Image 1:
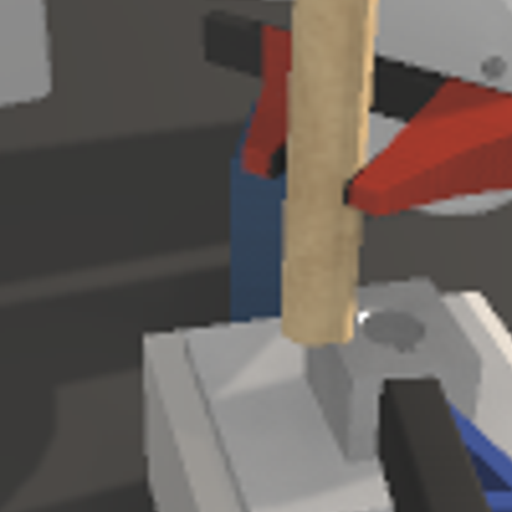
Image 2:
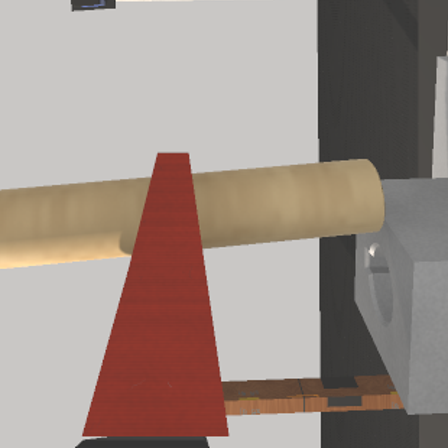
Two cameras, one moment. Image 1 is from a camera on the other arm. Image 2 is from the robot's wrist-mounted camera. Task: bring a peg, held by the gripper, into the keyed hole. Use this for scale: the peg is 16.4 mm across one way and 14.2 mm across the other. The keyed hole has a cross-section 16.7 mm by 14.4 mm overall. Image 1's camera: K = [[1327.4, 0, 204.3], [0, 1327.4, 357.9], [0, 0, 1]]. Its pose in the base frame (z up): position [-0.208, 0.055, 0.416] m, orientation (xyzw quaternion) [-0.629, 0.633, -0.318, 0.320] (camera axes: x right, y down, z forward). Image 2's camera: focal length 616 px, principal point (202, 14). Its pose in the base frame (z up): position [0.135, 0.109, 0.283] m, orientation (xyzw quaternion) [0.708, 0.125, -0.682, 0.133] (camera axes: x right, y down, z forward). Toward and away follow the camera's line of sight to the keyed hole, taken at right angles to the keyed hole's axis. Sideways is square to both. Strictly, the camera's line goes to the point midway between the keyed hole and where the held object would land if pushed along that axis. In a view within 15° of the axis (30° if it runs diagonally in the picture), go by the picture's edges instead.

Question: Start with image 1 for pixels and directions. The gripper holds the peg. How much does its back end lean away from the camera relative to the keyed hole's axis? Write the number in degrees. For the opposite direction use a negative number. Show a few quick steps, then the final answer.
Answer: If it were straight, the peg would be seen about 55° from end-on
It's seen about 60° from end-on
Its back end leans 60 - 55 = 5° farther from the camera, so its tip points closer to the camera
Answer: 5
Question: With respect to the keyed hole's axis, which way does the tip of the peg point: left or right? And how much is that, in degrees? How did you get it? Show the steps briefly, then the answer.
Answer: Tip at (311, 330)
50 mm back along its center line: (323, 118)
If it were straight, that would be at (322, 126)
The difference has a component of 0.2 px left
At about 4.97 px/mm, that's 0.2 / 4.97 = 0.0 mm
Its back end leans asin(0.0 / 50) = 0° that way
Answer: 0 deg
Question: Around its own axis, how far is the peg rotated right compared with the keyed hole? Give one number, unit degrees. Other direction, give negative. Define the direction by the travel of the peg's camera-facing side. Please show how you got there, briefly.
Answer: Across its tip, its midline runs from (280, 319) to (343, 341)
Matched to the keyed hole, that would run from (301, 312) to (322, 349)
So it's rolled about 42° right
Answer: 42
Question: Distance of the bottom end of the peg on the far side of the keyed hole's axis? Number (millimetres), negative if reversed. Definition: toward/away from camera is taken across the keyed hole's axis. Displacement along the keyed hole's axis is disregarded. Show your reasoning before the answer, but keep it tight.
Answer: Image 1: tip at (311, 330), keyed hole at (392, 325)
Image 2: tip at (371, 194), keyed hole at (379, 283)
Let g be the gap along the axis, d the offset away from image 1's camera, and s the offset to the right in image 1
s ≈ -17.9 mm
In image 1 it looks -2.6 mm out along the axis: 0.82 g + 0.57 d + 0.02 s = -2.6
In image 2 it looks -0.8 mm out along the axis: 0.96 g - 0.17 d + 0.22 s = -0.8
Solving: g = 2.0 mm, d = -6.9 mm
Answer: -6.9
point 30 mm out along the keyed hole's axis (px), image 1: (403, 210)
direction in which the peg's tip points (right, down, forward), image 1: [-0.01, 0.85, 0.52]
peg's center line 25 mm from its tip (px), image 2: (249, 205)
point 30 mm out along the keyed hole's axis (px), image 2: (233, 288)
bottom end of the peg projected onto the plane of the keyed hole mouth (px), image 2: (381, 194)
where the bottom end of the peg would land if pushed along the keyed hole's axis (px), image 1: (311, 338)
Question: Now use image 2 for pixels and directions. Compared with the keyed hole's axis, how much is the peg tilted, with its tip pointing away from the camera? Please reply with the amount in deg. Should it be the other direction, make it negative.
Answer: 3
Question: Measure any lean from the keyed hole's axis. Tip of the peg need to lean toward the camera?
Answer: Yes
